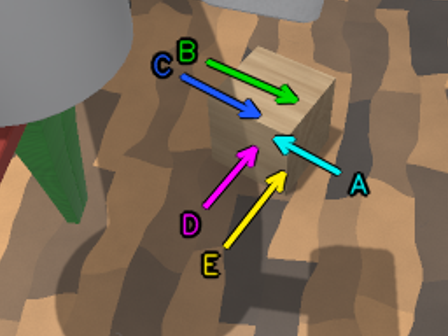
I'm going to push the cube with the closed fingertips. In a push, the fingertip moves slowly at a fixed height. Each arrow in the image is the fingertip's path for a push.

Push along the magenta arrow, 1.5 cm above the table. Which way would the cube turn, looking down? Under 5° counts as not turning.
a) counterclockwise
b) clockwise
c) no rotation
c
